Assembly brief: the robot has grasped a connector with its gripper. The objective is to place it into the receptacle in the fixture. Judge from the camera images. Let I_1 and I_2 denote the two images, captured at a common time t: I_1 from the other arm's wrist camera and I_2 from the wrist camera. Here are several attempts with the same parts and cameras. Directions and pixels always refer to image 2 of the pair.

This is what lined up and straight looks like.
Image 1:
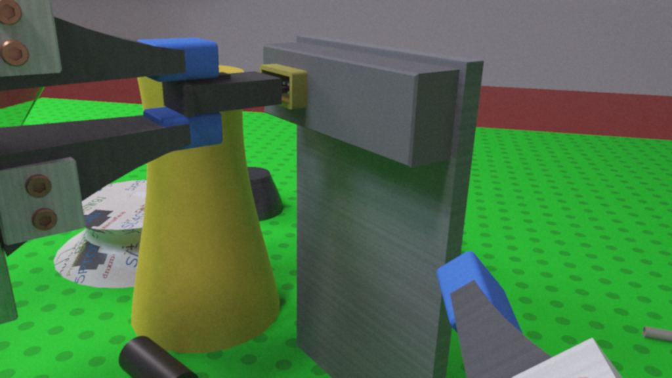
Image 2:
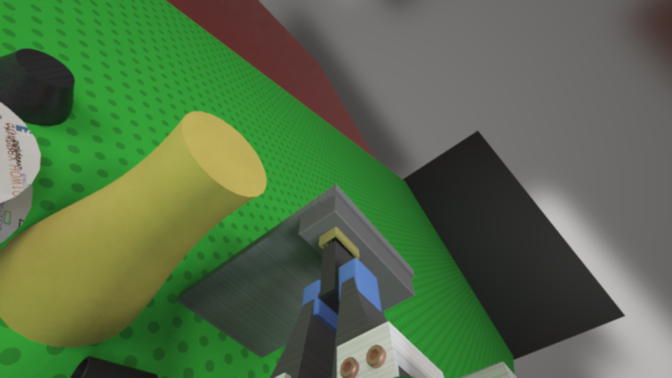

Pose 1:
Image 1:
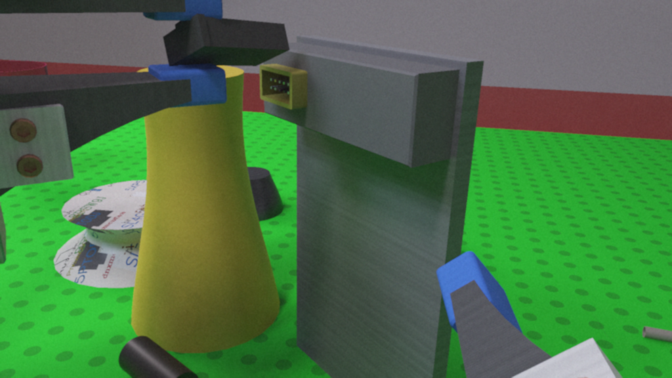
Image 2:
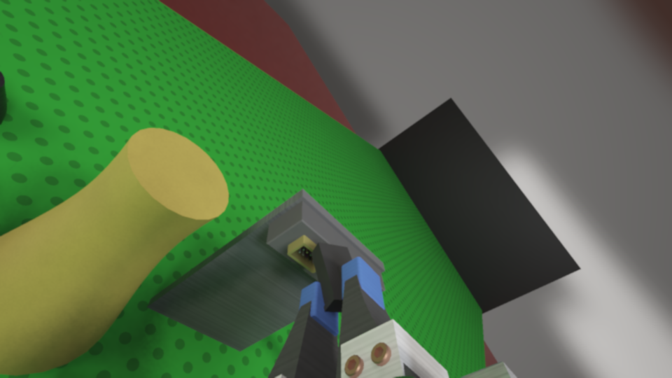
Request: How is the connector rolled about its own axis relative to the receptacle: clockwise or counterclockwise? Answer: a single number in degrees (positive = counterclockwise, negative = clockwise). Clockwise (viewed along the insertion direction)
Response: 23
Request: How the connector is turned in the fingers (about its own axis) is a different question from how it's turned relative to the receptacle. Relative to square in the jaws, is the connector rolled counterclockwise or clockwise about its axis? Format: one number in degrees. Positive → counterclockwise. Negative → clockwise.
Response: 23
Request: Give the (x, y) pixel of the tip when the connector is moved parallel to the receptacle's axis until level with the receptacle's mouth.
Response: (329, 247)

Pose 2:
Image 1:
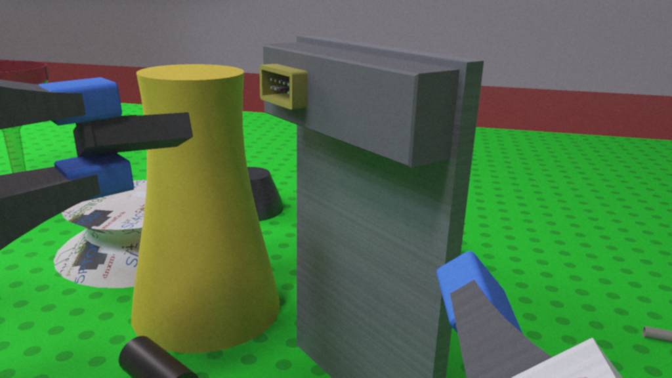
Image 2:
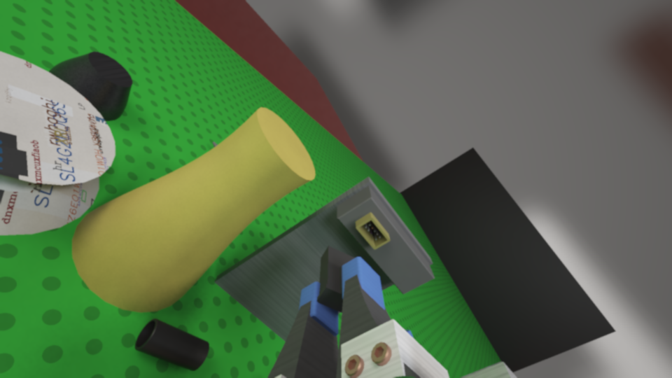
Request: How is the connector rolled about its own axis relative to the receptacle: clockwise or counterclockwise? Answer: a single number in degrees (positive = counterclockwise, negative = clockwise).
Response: 25
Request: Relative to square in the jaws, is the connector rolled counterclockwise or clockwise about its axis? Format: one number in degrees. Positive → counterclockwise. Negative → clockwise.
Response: 23
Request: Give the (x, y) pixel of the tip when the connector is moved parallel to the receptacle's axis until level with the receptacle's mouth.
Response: (338, 229)
